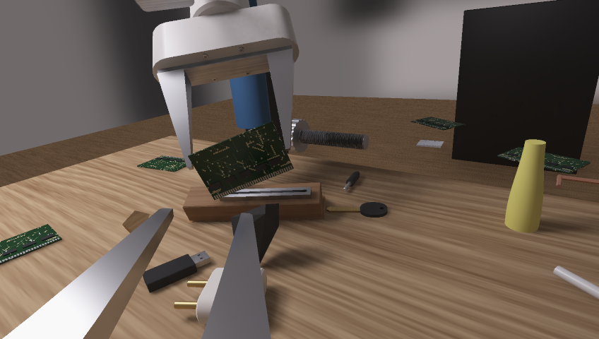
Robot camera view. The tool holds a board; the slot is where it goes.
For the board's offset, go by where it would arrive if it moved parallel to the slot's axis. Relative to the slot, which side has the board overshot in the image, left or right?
Left
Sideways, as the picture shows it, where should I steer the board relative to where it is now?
Further right
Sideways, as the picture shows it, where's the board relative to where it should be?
Too far left
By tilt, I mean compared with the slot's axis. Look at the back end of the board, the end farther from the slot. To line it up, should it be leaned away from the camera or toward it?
Toward it
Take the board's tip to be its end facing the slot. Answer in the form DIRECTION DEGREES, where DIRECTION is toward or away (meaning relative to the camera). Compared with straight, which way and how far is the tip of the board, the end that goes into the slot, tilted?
toward 19
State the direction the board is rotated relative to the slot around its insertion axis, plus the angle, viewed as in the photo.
counterclockwise, 13°
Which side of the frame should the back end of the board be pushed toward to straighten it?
Right
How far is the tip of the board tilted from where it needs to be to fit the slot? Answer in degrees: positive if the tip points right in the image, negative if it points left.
+10°
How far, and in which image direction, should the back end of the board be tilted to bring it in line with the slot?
10° to the right
